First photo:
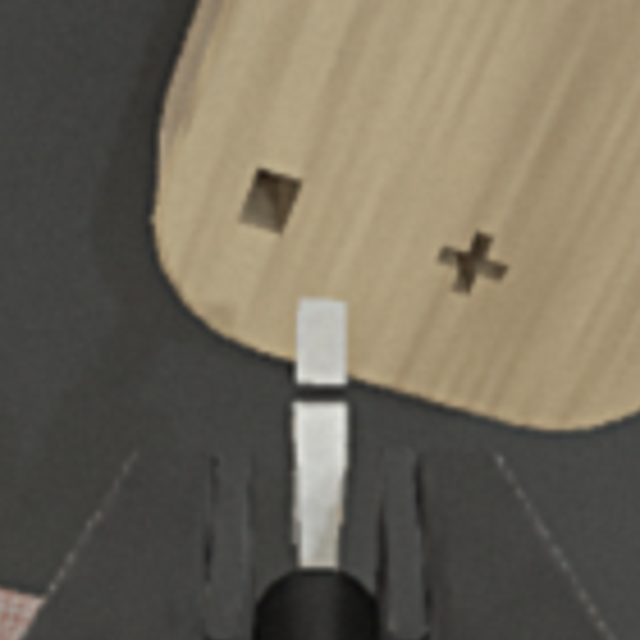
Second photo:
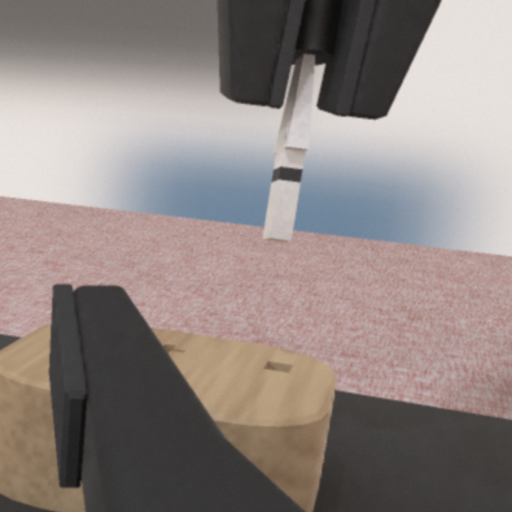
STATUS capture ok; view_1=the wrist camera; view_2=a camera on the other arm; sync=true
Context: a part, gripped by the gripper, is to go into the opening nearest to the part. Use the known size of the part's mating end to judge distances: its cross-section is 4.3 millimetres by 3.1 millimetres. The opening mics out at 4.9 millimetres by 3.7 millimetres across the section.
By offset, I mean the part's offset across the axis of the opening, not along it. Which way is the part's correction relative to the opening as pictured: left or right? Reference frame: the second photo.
Right
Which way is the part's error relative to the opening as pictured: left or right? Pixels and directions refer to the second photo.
Left
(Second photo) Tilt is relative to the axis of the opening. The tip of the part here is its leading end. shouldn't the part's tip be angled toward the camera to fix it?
no
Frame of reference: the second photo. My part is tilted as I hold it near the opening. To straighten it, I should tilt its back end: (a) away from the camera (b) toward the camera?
b
